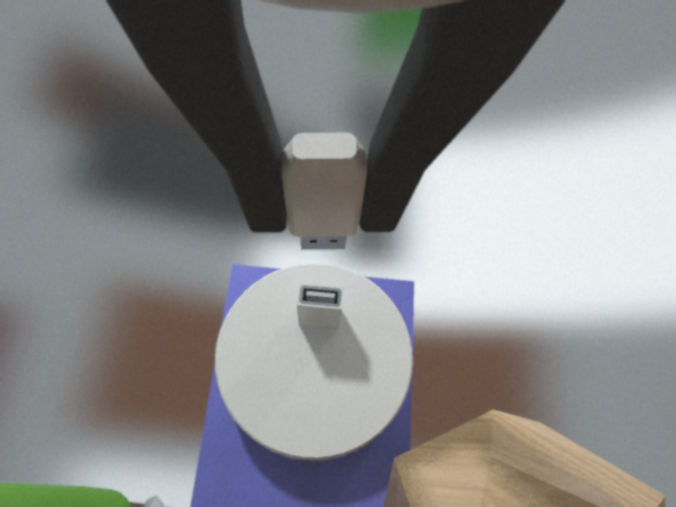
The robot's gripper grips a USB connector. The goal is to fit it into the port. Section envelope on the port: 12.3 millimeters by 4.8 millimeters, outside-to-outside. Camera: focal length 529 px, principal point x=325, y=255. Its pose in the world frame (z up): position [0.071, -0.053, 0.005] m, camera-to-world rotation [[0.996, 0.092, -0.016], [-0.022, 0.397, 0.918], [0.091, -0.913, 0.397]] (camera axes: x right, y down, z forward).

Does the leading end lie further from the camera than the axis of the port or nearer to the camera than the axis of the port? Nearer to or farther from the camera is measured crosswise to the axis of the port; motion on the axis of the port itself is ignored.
Further

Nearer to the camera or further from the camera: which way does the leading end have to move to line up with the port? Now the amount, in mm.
0.7 mm nearer

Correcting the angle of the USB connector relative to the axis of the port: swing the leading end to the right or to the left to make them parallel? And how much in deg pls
1 degree left

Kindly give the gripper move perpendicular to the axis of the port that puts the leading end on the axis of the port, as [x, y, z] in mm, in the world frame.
[-0.2, 0.0, -0.7]

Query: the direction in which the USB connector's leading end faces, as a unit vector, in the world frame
[0.01, 1.00, 0.01]

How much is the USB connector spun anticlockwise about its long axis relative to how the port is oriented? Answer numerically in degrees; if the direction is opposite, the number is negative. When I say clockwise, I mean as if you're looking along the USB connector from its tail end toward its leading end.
6

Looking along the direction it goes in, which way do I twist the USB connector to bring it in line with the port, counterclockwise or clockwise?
Twist it 6° clockwise.

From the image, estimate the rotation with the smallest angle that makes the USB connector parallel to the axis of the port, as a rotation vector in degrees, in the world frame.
[-1, 0, 1]
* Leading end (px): x=323, y=242
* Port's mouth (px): x=320, y=296
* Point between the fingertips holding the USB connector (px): x=322, y=215
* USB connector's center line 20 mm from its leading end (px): x=323, y=207
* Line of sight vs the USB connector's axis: 24 degrees
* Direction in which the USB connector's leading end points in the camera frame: [-0.01, 0.39, 0.92]
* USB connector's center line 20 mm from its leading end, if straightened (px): x=324, y=206
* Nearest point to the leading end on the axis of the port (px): x=322, y=244
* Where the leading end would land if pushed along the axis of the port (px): x=321, y=294
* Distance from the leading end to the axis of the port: 0.7 mm
